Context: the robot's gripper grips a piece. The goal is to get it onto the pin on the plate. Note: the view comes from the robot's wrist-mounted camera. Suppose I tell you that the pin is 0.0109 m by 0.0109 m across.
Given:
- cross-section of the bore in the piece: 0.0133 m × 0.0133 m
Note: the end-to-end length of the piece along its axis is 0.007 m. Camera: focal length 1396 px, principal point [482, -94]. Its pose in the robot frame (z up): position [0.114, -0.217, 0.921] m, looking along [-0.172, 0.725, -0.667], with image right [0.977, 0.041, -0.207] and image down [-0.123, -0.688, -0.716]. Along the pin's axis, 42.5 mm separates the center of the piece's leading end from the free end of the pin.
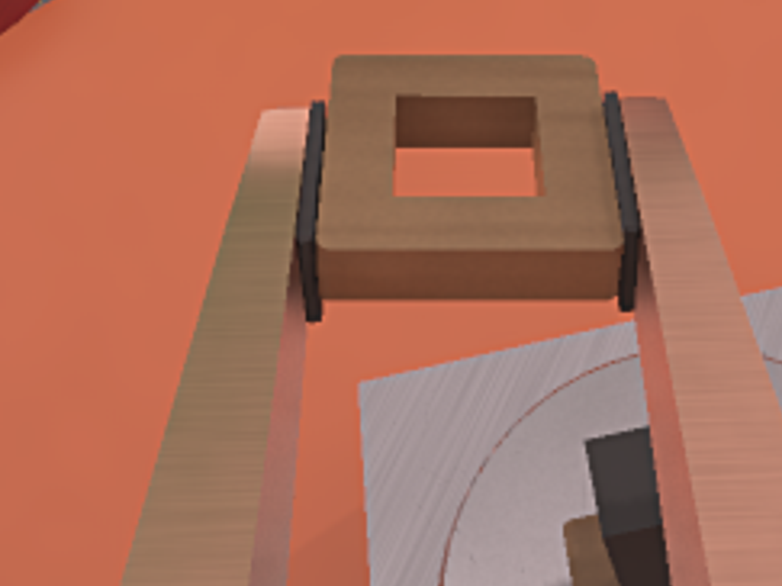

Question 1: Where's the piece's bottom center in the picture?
[465, 196]
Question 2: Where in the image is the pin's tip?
[641, 476]
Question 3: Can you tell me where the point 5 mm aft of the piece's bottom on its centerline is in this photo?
[467, 156]
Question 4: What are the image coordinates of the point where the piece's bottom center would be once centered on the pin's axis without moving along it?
[578, 262]
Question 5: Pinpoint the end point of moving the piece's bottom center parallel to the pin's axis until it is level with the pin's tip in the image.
[546, 412]
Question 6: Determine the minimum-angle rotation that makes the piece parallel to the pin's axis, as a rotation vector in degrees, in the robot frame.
[11, -13, 0]
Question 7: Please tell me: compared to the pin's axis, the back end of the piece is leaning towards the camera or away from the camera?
away
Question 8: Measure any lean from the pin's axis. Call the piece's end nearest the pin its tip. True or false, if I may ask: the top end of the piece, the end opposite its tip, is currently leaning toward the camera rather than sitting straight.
False
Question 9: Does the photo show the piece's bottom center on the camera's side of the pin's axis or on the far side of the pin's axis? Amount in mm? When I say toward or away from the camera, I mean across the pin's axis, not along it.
far side, 10.8 mm
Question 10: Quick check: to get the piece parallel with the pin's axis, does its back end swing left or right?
left
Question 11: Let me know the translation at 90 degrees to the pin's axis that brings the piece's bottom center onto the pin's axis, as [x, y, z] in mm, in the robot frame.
[10.6, -8.0, 0.0]
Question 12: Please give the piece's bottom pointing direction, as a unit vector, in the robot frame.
[-0.23, -0.19, -0.95]
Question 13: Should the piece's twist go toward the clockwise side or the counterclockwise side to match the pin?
counterclockwise
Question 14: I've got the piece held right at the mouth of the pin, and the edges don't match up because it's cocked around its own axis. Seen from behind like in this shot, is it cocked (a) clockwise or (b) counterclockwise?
a
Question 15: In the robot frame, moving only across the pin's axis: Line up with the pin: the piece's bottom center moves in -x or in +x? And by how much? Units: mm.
+x, 10.6 mm
